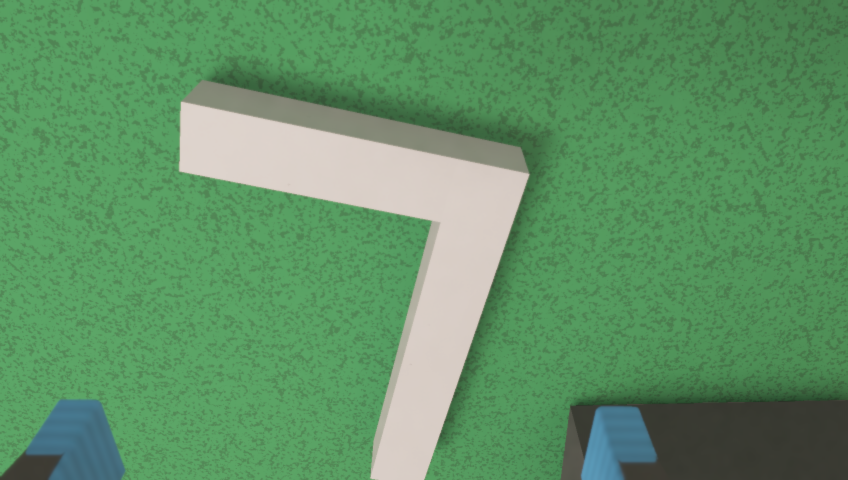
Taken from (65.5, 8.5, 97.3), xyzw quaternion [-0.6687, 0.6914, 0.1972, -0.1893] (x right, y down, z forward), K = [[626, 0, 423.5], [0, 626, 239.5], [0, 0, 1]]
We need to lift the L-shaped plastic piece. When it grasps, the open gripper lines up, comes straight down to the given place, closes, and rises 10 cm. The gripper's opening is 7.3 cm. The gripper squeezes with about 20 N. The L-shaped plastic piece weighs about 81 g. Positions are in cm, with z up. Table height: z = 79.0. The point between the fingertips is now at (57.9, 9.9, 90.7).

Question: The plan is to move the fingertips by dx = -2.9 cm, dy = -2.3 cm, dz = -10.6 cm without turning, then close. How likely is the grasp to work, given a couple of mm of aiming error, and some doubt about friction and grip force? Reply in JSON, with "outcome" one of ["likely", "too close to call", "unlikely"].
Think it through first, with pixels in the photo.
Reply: Open fingertips: (351, 235) and (577, 238)
Their height above the table: 1.1 cm
Way in: clear.
The fingers overlap it by 0.8 cm from their tips.
Width at the pads: 2.4 cm
Once gripped, the pads press on it head-on.
Weight: about 81 g
Center of mass: (401, 276), 2.8 cm horizontally from the middle of where it's gripped
The pads can hold that.
Answer: {"outcome": "likely"}

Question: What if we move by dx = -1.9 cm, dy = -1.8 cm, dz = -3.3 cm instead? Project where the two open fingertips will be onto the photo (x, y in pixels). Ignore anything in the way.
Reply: (287, 373) and (626, 377)

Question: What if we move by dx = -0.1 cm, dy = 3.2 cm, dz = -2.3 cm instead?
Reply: (0, 343) and (390, 349)

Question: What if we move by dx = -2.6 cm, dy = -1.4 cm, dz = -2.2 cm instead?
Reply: (266, 439) and (621, 443)

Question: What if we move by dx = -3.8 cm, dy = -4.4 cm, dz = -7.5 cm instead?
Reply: (417, 316) and (670, 320)

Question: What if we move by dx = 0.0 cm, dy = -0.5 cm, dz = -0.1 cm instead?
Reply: (146, 431) and (615, 437)
